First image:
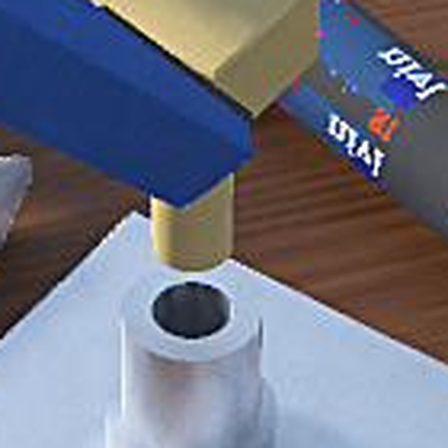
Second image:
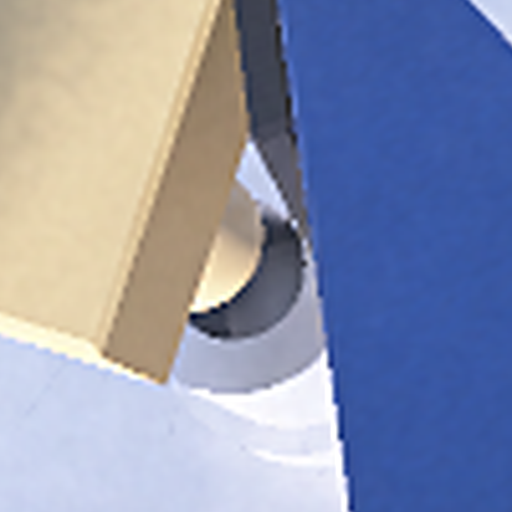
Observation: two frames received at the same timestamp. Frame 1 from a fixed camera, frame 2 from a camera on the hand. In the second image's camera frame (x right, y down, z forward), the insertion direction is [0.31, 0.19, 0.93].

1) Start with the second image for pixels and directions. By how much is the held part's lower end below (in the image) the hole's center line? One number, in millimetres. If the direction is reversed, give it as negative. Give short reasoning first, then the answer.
Tip at (190, 237), hole at (235, 268)
Gap along the axis ≈ 10.7 mm
Pushed straight in, it lands at (234, 267)
Its miss has a component of 0.4 px toward the top of the picture
Scale that way ≈ 15.09 px/mm
Offset = 0.4 / 15.09 = 0.0 mm
Answer: 0.0

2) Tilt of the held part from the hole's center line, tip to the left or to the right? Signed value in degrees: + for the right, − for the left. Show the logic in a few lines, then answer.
Tip at (190, 237)
30 mm back along its center line: (33, 138)
If it were straight, that would be at (36, 132)
The difference has a component of 2.3 px to the left
At about 18.11 px/mm, that's 2.3 / 18.11 = 0.1 mm
Its tail end leans asin(0.1 / 30) = 0° that way
Answer: 0

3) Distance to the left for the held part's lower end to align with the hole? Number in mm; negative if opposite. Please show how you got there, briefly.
Tip at (190, 237), hole at (235, 268)
Gap along the axis ≈ 10.7 mm
Pushed straight in, it lands at (234, 267)
Its miss has a component of 0.1 px to the left
Scale that way ≈ 14.89 px/mm
Offset = 0.1 / 14.89 = 0.0 mm
Answer: 0.0
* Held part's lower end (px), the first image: (192, 244)
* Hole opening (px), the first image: (191, 310)
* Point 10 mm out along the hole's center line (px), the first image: (192, 249)
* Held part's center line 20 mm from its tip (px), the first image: (192, 116)
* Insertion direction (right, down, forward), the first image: [0.00, 0.76, 0.65]
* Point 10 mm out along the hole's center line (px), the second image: (193, 240)
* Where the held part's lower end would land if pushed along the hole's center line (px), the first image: (192, 310)
